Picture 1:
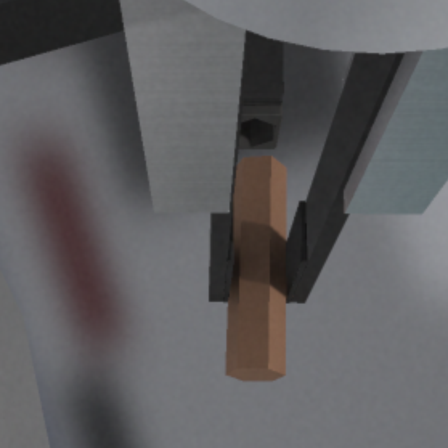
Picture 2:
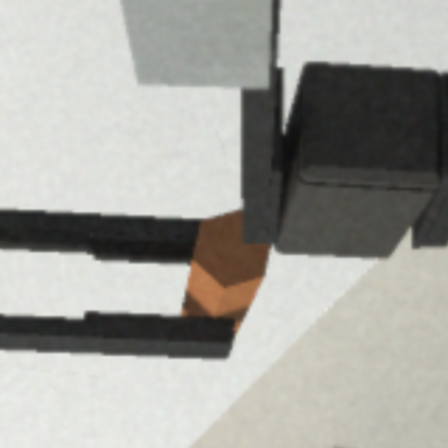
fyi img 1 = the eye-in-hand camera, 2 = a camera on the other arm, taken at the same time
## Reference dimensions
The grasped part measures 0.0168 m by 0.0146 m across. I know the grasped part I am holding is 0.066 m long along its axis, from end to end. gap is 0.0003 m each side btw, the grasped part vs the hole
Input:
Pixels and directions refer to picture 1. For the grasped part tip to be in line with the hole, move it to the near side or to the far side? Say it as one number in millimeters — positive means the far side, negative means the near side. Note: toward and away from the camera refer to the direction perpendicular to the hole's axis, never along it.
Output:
15.7

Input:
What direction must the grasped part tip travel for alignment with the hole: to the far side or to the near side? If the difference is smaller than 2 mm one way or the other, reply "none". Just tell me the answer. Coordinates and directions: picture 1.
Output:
far side

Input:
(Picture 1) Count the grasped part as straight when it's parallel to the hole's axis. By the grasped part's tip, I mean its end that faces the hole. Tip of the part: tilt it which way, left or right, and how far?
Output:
2° to the left

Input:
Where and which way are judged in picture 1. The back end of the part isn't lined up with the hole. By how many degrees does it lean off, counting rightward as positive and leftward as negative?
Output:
-2°
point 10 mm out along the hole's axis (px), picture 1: (253, 158)
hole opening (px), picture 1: (252, 133)

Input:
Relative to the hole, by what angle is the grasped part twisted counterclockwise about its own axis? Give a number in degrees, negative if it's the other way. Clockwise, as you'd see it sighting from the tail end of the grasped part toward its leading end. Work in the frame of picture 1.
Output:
-20

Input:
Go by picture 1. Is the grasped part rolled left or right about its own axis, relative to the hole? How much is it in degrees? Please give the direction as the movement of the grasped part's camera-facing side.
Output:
right, 20°
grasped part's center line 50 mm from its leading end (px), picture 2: (213, 306)
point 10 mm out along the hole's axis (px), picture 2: (324, 226)
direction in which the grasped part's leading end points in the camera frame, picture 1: [0.06, -0.94, 0.32]

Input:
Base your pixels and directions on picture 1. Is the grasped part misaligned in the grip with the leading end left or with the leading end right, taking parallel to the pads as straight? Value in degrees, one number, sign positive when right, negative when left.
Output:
2
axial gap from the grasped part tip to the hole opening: 23.8 mm
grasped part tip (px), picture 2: (233, 247)

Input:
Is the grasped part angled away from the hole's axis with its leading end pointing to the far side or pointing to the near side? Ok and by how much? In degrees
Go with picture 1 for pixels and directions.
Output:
far side, 1°

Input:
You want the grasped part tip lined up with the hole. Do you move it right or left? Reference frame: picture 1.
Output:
left
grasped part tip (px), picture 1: (259, 169)
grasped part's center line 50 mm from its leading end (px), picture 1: (256, 321)
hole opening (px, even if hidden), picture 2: (332, 207)
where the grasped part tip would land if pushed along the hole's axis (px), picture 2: (243, 205)
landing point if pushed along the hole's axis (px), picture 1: (258, 104)

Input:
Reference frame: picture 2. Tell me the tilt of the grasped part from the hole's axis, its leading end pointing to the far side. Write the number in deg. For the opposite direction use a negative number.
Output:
-1

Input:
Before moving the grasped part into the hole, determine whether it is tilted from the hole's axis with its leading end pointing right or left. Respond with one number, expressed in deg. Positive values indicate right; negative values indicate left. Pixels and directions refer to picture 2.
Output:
2
